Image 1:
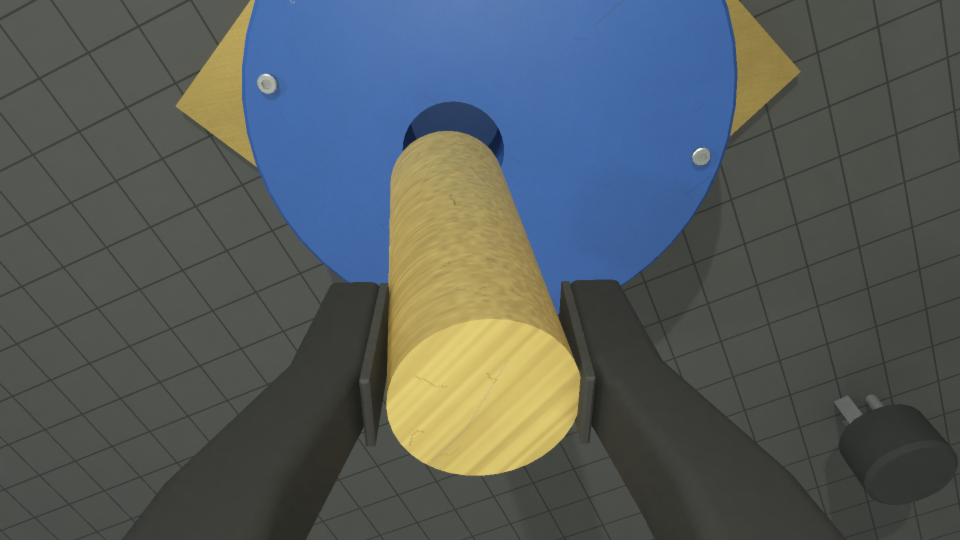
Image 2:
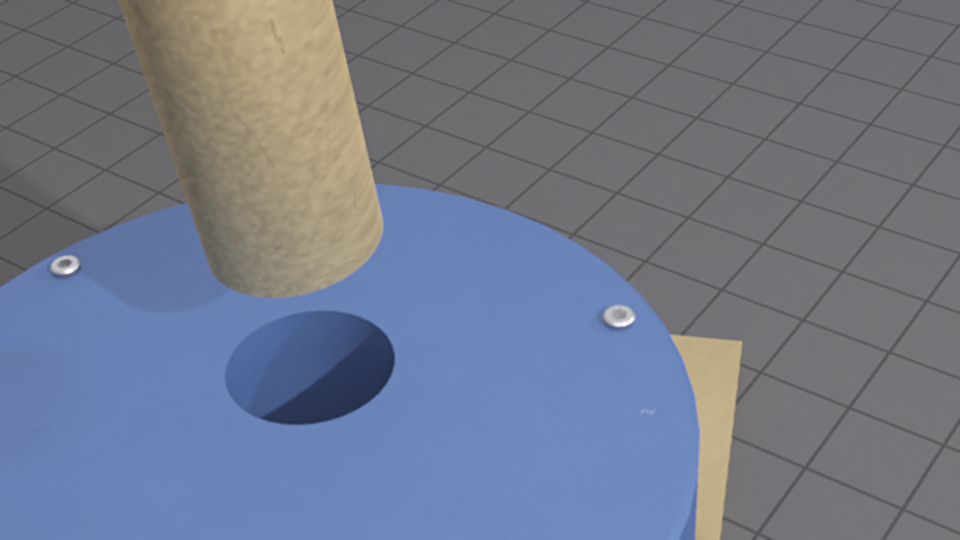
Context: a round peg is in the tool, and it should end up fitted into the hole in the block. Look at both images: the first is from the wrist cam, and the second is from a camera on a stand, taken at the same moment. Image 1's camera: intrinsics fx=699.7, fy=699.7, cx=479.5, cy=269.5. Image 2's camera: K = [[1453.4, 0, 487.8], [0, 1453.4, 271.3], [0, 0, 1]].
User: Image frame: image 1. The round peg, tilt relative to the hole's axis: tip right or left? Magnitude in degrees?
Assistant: 4.9 degrees left

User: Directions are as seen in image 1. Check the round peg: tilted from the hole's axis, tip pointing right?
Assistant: no
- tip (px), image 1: (447, 185)
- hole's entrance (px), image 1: (453, 152)
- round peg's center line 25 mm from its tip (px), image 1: (454, 226)
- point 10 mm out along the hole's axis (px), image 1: (452, 163)
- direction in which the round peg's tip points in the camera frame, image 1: [-0.11, -0.47, 0.88]
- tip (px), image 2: (295, 237)
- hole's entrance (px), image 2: (310, 365)
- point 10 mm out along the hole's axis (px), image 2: (302, 321)
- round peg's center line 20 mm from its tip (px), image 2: (266, 137)
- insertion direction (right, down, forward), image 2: [0.06, 0.78, 0.62]
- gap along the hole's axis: 0.027 m
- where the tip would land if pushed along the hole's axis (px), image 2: (316, 362)
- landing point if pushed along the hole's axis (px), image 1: (449, 151)
